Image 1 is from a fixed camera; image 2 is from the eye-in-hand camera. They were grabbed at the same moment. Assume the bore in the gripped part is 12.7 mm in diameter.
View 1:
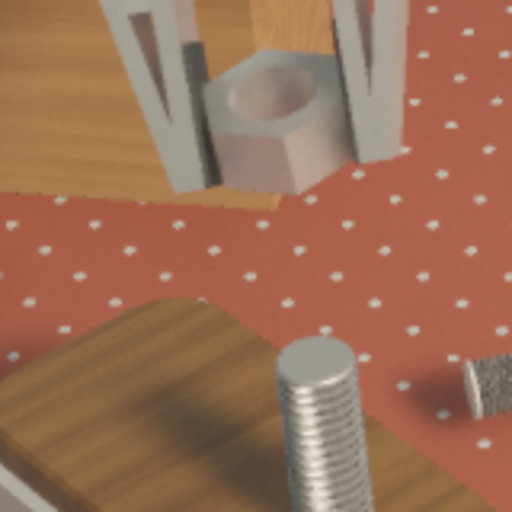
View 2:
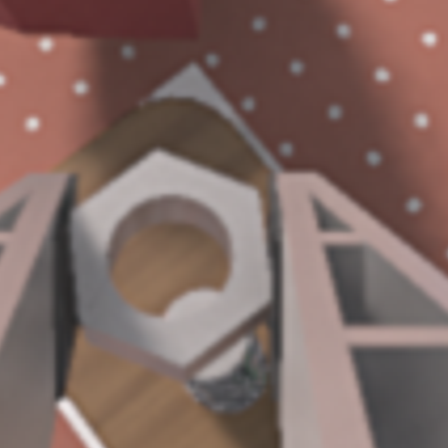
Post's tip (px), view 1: [315, 359]
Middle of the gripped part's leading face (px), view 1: [287, 151]
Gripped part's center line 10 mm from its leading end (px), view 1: [273, 94]
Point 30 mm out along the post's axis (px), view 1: [294, 189]
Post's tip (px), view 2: [204, 334]
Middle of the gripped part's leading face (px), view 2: [172, 279]
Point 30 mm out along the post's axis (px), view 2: [175, 285]
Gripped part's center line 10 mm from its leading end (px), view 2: [170, 256]
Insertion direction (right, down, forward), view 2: [0.10, 0.34, 0.93]
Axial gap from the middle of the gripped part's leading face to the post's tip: 36.2 mm
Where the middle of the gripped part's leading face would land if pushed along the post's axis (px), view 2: [208, 339]
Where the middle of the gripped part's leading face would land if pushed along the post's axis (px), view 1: [312, 357]

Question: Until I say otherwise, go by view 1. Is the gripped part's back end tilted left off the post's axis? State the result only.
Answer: Yes

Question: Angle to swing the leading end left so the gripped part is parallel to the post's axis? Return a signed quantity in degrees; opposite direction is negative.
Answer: 6

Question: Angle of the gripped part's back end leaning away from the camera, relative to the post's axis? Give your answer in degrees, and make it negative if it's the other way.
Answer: -1
